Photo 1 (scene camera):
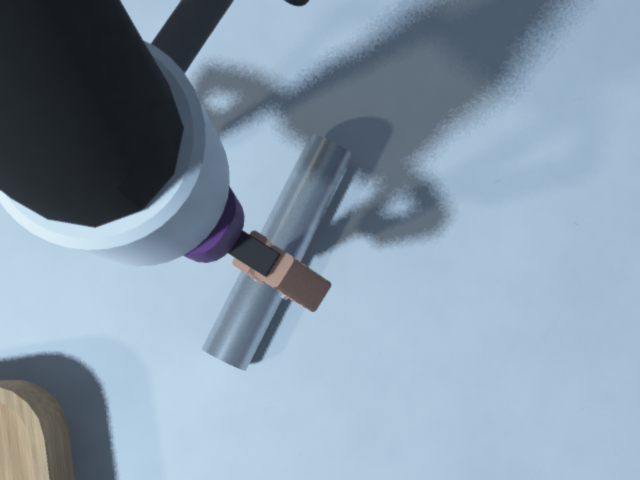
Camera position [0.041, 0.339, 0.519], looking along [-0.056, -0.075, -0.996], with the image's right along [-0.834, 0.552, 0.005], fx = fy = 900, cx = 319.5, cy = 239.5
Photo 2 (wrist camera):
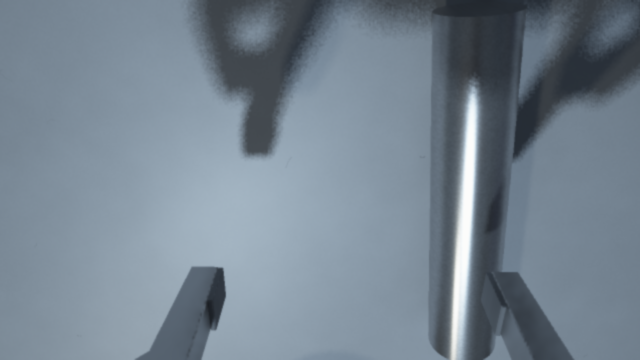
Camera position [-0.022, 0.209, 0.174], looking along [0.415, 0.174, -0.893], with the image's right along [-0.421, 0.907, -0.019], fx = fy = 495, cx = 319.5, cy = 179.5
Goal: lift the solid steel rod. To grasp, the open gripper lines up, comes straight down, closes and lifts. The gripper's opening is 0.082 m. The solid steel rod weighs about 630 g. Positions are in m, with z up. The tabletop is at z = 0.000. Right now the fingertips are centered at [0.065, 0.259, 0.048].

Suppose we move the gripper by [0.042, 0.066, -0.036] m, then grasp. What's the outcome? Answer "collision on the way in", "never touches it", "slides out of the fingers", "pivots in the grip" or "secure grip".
never touches it

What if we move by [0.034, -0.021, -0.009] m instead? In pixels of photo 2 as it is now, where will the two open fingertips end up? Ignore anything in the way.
[142, 314] and [373, 318]

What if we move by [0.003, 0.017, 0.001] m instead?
[270, 308] and [524, 313]

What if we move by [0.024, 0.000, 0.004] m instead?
[198, 340] and [445, 345]

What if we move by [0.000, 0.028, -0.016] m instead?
[308, 280] and [538, 284]

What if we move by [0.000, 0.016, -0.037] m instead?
[280, 234] and [490, 238]

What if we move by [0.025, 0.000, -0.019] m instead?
[211, 298] and [431, 303]

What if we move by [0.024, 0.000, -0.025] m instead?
[216, 284] and [430, 288]
